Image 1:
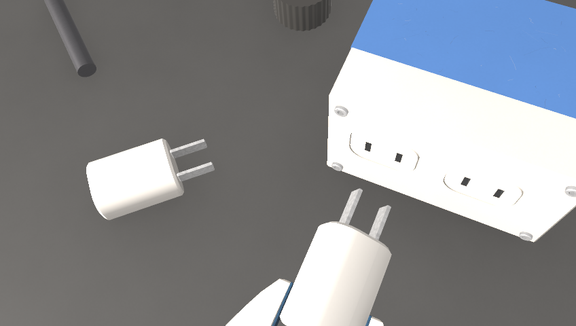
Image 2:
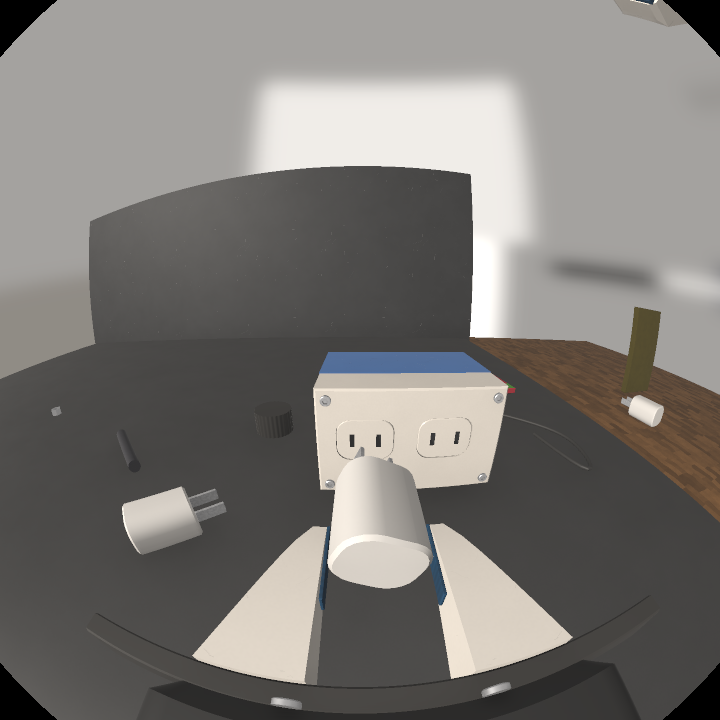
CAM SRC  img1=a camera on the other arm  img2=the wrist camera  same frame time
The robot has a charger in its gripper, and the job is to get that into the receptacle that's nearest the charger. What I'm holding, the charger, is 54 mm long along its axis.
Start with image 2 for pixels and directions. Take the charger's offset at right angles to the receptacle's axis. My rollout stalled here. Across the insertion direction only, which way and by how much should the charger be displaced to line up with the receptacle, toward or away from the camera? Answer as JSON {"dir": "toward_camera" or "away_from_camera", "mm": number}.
{"dir": "away_from_camera", "mm": 5}
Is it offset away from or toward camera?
Toward
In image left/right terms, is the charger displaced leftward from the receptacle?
No
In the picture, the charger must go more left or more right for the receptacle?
More left
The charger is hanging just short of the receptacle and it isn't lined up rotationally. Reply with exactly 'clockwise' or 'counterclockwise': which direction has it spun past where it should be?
clockwise
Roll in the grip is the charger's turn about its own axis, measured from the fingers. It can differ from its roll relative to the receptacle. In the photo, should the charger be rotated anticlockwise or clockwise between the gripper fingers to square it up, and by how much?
It should be rotated 25° anticlockwise between the fingers.
